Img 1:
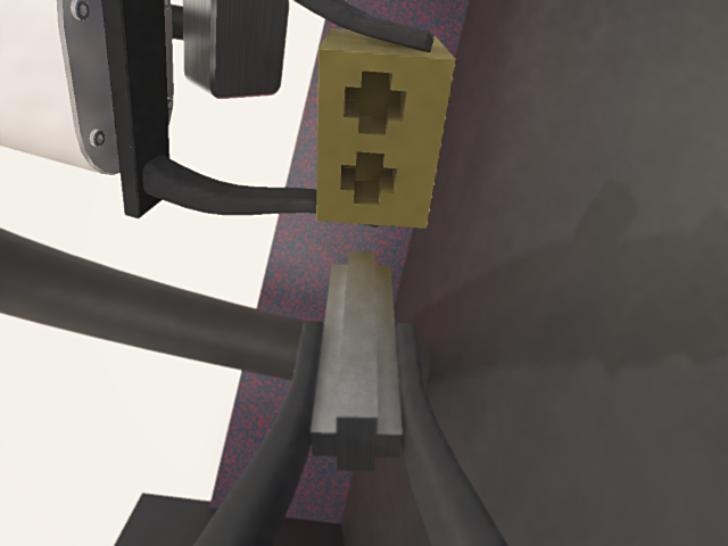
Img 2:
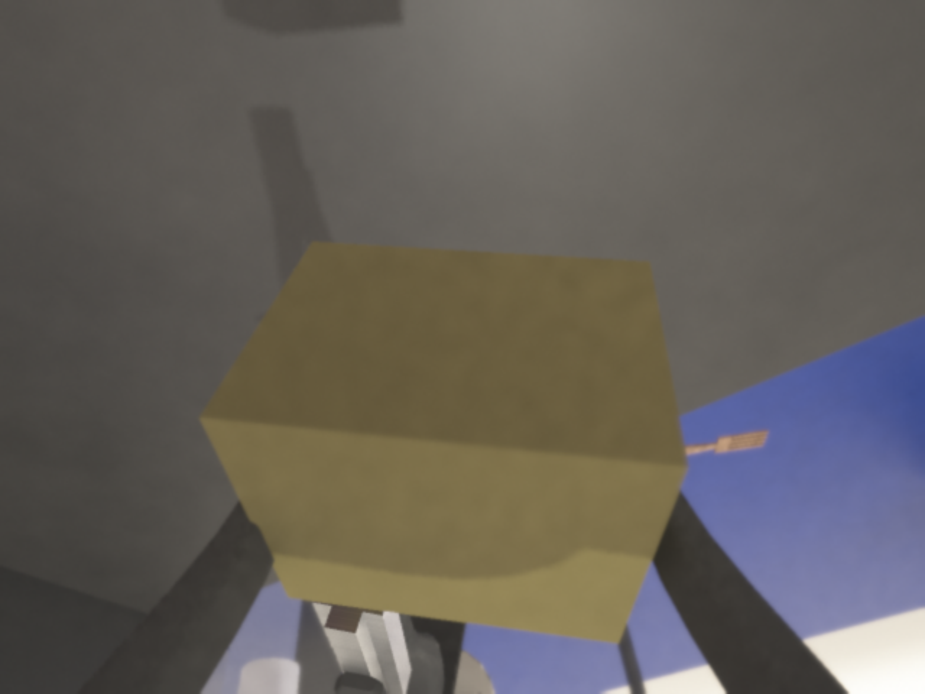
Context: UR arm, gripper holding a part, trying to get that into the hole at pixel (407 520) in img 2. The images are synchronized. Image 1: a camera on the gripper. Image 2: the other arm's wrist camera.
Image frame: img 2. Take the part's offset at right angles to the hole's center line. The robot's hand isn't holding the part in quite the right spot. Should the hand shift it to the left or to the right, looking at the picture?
It should shift it to the right.
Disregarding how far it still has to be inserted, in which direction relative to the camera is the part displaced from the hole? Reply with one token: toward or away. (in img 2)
away
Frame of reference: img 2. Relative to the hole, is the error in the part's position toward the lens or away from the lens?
Away from the lens
